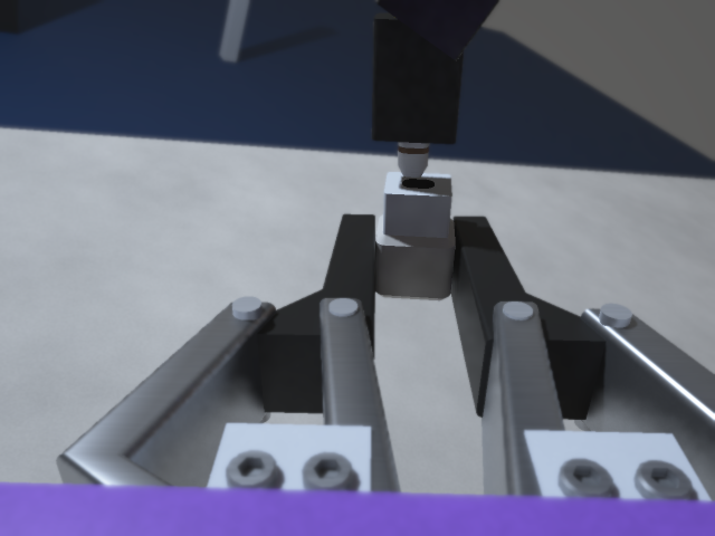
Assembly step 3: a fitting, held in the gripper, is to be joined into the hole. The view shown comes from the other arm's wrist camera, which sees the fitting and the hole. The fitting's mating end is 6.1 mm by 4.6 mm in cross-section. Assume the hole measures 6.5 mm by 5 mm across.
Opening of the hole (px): (418, 183)
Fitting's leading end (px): (412, 174)
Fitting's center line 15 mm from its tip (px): (416, 100)
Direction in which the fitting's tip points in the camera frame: [0.00, 0.86, 0.51]
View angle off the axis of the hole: 68 deg
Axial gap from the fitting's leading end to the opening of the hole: 1.2 mm
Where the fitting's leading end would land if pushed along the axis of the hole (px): (411, 180)
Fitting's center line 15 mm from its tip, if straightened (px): (416, 100)

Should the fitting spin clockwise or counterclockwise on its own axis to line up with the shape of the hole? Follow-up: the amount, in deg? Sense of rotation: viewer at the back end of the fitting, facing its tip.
2 deg counterclockwise

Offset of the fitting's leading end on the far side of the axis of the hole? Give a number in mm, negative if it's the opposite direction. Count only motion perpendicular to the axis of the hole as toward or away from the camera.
+1.8

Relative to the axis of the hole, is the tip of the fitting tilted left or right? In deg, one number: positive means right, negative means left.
0
